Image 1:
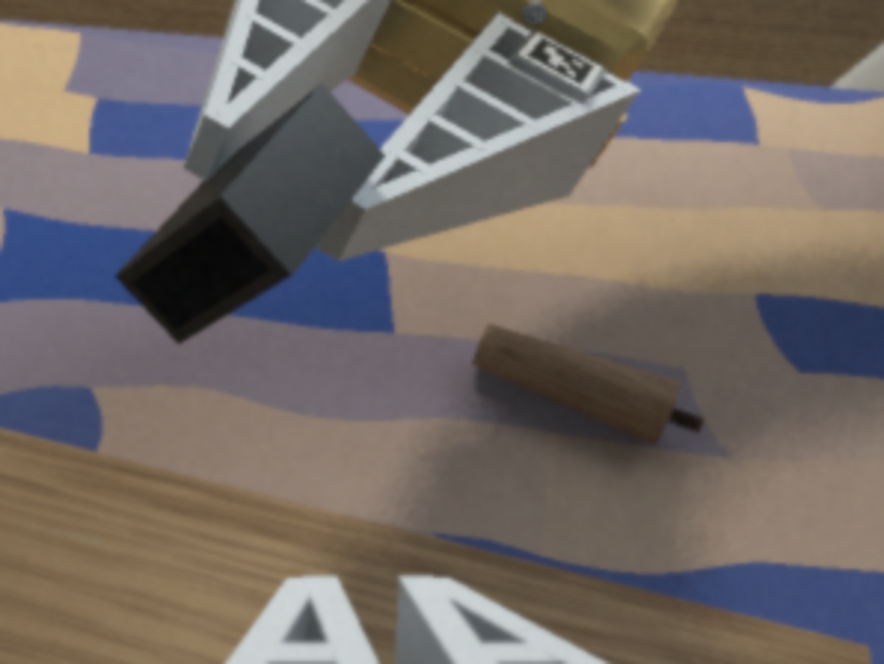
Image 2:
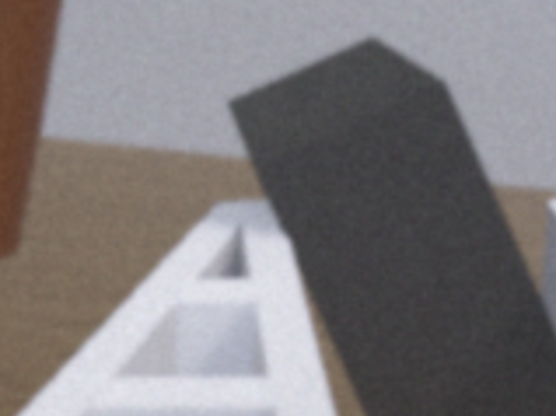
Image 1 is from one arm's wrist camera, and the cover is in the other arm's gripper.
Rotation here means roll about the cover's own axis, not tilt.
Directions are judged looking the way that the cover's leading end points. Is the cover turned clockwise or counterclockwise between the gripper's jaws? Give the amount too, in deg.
counterclockwise, 24 degrees
